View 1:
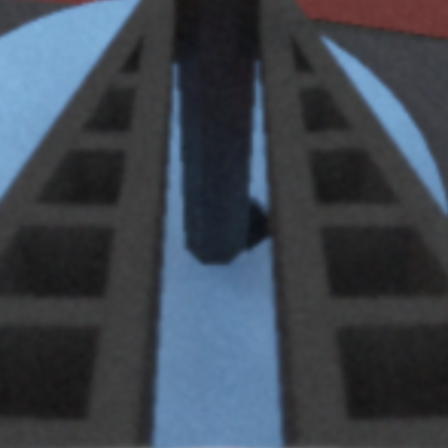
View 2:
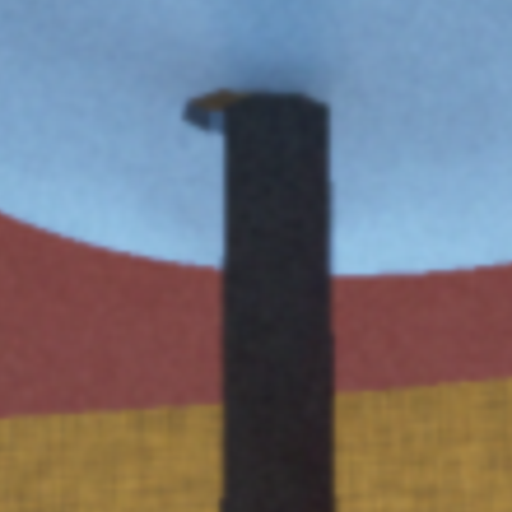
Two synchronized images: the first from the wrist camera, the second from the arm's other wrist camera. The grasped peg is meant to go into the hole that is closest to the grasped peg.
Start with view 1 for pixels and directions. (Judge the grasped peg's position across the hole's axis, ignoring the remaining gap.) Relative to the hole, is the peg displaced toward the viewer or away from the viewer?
Toward the viewer
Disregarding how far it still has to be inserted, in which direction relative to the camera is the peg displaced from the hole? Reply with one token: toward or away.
toward
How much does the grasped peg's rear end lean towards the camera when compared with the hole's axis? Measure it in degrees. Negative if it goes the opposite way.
1
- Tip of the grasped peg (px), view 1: (215, 237)
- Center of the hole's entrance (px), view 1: (239, 222)
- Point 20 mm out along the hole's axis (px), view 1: (240, 151)
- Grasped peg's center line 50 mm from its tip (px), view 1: (217, 34)
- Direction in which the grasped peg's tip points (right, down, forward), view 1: [-0.01, 0.57, 0.82]
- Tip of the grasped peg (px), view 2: (277, 115)
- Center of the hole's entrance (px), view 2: (237, 112)
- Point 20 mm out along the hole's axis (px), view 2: (237, 332)
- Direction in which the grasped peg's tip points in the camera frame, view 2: [0.00, -0.87, 0.50]
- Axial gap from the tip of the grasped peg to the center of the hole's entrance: 1.8 mm
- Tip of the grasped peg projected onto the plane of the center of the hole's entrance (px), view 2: (277, 96)
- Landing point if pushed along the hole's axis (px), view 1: (215, 242)
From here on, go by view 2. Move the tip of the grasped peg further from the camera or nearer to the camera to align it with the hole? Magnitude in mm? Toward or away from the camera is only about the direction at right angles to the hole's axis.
Further, 3.4 mm
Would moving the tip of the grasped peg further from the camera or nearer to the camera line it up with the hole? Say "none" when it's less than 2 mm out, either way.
Further
